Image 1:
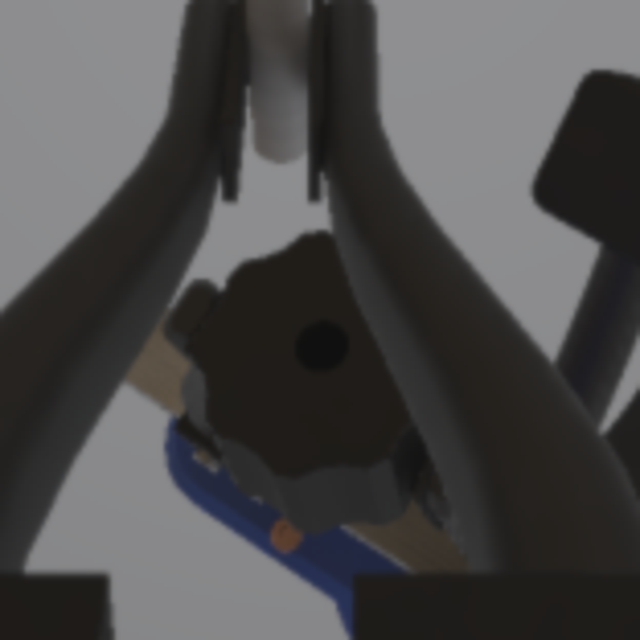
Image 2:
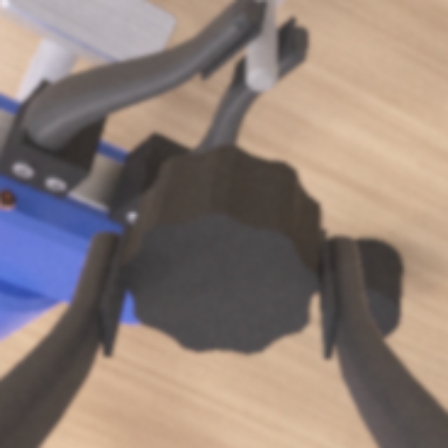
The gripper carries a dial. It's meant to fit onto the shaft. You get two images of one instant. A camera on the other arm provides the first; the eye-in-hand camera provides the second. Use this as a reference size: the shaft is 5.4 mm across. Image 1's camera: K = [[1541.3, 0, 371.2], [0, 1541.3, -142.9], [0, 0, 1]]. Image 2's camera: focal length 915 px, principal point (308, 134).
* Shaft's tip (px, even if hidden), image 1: (281, 144)
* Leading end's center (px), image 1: (322, 346)
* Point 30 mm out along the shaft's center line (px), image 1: (286, 317)
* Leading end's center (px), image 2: (231, 216)
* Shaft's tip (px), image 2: (261, 82)
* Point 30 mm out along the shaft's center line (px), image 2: (261, 210)
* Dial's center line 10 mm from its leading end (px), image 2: (224, 263)
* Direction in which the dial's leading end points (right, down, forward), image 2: [0.04, -0.59, 0.81]
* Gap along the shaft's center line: 31.2 mm
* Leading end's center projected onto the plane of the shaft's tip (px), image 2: (235, 82)
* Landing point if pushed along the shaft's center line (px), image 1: (322, 168)
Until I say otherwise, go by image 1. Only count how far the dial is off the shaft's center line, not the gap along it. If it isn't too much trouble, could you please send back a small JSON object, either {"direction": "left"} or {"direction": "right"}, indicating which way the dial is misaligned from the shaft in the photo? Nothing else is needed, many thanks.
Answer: {"direction": "right"}
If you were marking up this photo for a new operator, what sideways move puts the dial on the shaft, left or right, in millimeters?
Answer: Left, 3.6 mm
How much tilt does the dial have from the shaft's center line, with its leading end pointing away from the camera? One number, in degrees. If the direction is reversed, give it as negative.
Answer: -2.9
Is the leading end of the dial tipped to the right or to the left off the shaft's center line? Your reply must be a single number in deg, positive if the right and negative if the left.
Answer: -7.7
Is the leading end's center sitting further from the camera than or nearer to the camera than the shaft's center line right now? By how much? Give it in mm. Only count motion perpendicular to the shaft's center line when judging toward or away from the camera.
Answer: 2.7 mm nearer
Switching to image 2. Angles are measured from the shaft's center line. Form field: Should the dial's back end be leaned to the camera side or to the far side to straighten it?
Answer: The back end should be leaned 6.8° to the far side.
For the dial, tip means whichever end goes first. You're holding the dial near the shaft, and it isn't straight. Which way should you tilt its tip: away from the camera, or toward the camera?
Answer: toward
